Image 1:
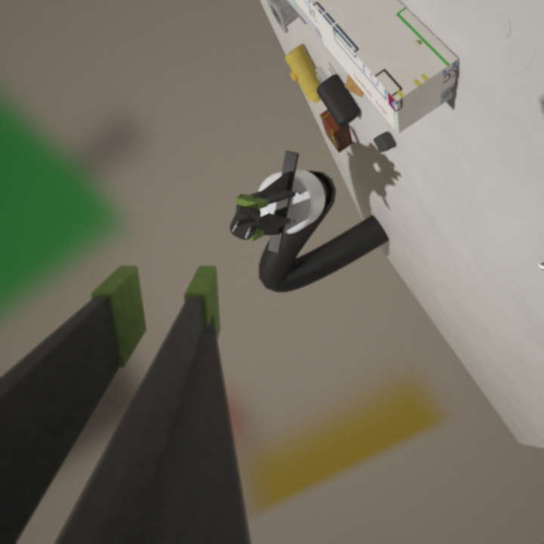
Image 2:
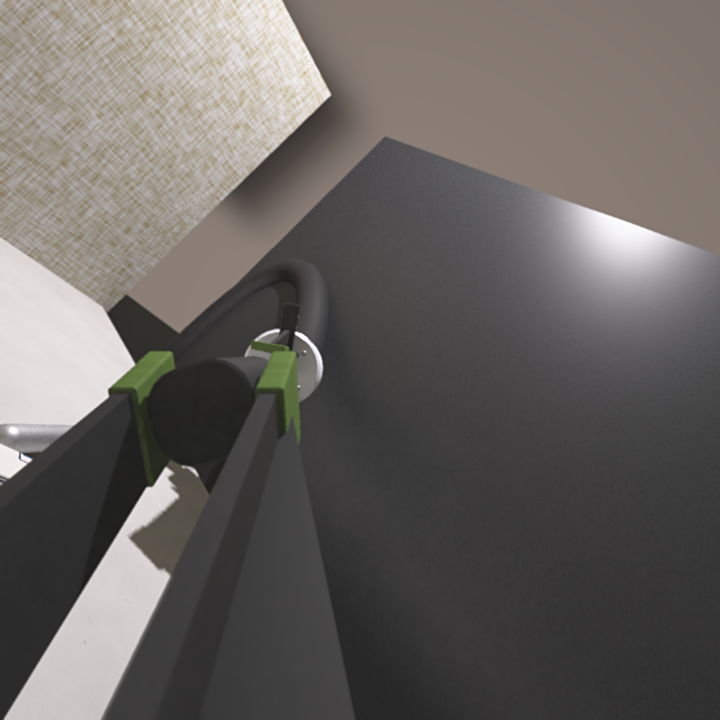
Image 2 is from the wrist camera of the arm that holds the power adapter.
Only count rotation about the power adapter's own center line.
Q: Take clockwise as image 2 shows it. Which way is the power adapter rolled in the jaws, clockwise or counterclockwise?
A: counterclockwise
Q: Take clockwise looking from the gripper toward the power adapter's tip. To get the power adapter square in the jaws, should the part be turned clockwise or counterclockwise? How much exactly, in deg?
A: clockwise, 17 deg
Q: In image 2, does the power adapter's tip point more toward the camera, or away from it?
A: away
